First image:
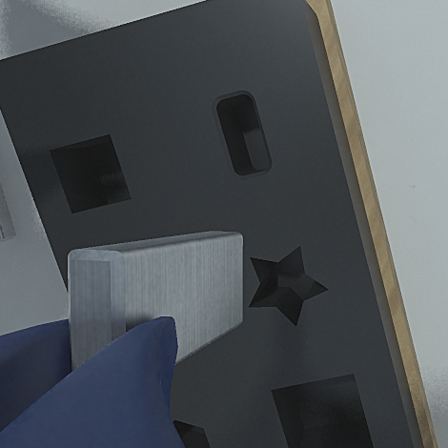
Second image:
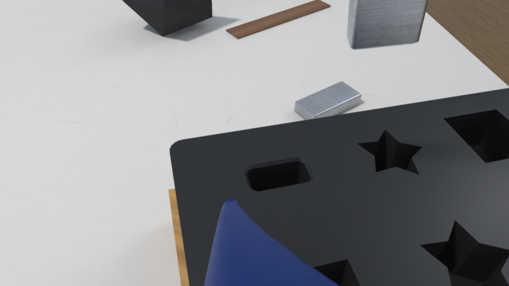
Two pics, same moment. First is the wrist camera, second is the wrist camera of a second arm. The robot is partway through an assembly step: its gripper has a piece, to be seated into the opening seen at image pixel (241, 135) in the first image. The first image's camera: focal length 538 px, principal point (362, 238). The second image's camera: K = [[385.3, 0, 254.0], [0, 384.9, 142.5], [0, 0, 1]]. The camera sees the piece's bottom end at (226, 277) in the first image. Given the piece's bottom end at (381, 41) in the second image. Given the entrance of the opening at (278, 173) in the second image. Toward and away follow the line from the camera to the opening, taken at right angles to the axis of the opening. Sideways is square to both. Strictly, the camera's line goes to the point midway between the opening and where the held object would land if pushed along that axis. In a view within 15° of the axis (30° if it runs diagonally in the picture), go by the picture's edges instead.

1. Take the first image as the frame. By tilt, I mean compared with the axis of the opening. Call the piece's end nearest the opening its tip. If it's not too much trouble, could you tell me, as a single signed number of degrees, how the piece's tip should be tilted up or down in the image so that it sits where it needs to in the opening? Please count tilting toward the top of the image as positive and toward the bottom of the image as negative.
+9°
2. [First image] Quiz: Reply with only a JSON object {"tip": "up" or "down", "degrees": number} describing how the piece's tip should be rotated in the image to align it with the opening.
{"tip": "up", "degrees": 9}
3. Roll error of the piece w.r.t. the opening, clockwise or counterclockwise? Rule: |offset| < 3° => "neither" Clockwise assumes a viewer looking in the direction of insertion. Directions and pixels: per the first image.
clockwise
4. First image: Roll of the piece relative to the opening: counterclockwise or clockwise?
clockwise
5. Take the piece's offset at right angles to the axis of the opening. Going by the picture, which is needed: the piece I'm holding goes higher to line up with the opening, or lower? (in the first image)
higher
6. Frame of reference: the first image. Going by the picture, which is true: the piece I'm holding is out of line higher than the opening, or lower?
lower
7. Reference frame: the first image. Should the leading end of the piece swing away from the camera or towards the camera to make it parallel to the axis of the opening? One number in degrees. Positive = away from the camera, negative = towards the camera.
1
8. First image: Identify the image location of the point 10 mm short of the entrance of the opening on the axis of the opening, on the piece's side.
(230, 136)
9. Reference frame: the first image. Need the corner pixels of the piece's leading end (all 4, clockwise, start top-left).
(213, 236), (239, 237), (239, 318), (213, 317)
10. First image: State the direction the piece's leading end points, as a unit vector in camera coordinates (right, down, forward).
[0.15, -0.07, 0.99]
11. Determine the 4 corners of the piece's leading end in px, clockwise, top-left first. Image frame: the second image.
(350, 39), (408, 32), (413, 43), (353, 50)
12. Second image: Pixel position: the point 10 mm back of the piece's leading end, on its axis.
(386, 7)
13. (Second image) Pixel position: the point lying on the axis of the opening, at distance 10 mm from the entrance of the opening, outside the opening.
(280, 152)
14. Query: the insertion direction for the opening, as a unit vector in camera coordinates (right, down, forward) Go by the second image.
[-0.02, 0.72, 0.69]
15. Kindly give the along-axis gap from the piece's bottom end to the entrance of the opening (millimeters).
44.7 mm
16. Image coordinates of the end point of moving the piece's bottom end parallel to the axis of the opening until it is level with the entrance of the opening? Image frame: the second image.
(349, 155)
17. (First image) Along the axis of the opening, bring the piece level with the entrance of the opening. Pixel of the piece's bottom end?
(277, 231)
